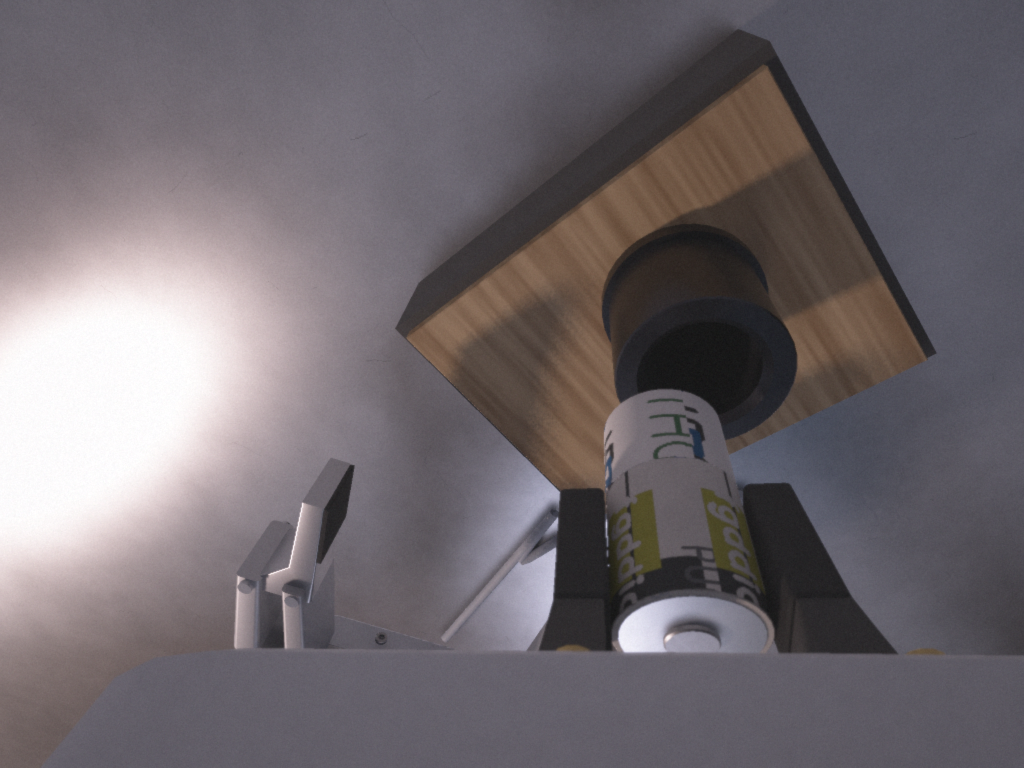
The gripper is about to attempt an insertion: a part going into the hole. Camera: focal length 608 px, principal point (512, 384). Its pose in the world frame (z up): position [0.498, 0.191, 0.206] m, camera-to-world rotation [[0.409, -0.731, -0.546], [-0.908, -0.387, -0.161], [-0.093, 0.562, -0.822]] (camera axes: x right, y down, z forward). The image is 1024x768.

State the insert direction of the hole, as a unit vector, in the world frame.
[0.00, 0.00, -1.00]

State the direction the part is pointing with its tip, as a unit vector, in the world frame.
[0.05, 0.02, -1.00]

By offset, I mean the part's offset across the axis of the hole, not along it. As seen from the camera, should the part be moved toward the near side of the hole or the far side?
near

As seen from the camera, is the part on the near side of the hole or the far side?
far

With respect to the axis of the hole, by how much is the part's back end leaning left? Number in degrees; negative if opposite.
1

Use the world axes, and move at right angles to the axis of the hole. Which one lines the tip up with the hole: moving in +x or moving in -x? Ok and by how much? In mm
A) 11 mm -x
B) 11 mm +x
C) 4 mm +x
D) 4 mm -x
B

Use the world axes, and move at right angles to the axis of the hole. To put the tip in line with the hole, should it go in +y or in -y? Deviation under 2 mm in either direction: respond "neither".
-y

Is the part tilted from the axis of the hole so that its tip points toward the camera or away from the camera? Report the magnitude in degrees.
Toward, 3 deg

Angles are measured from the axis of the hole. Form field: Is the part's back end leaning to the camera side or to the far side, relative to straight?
The back end leans 3° to the far side.
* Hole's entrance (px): (704, 377)
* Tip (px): (661, 433)
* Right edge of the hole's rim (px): (764, 363)
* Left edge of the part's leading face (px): (605, 443)
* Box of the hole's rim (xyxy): [645, 326, 764, 422]
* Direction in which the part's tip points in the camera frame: [0.10, -0.61, 0.79]
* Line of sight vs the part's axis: 42 deg
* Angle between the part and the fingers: 13 deg
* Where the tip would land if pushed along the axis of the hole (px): (655, 398)
